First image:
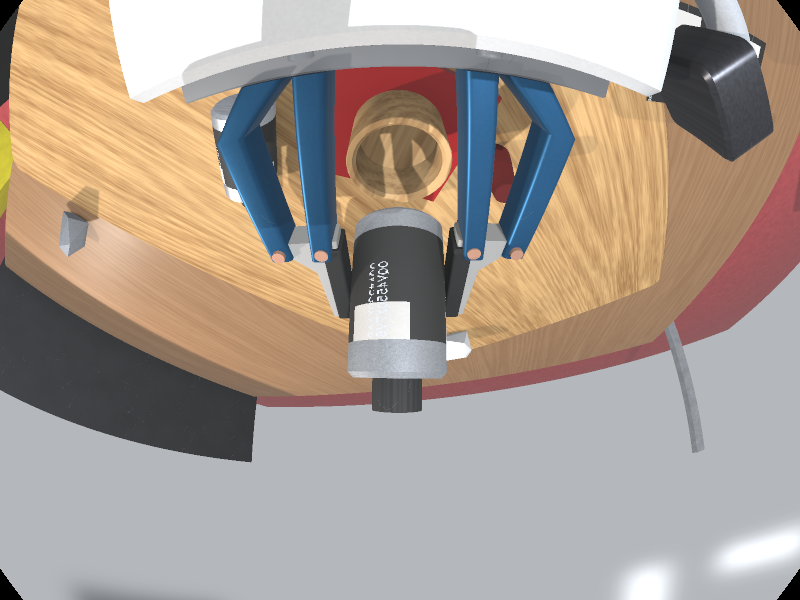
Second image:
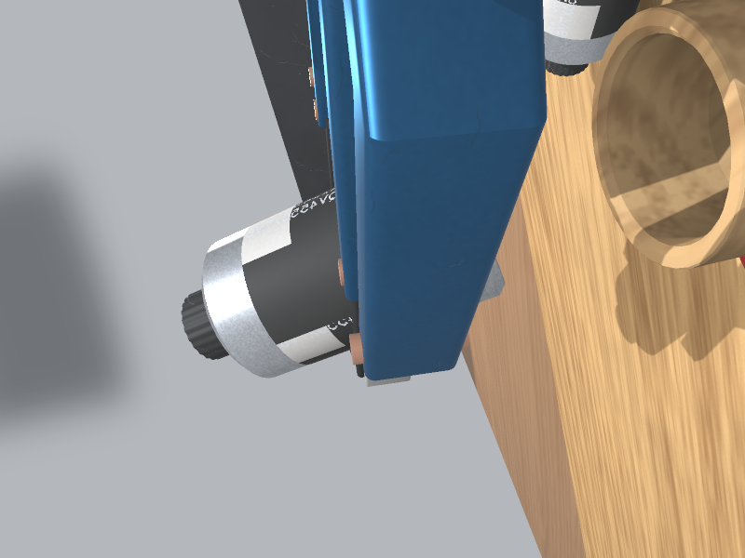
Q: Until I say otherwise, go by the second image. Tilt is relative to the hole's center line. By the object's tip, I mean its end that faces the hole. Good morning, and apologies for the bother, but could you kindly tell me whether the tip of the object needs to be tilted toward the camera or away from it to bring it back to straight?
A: Away
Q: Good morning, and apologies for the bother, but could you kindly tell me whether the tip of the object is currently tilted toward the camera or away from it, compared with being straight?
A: Toward
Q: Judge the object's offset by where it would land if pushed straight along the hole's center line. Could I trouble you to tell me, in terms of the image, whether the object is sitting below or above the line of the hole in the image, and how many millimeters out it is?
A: Below, 5 mm
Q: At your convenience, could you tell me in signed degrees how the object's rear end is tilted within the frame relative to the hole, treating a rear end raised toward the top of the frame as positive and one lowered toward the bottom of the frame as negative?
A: -9°
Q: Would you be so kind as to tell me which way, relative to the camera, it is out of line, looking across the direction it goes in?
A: Away from the camera
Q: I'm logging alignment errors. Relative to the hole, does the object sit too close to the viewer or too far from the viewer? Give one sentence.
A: It sits too far from the viewer.
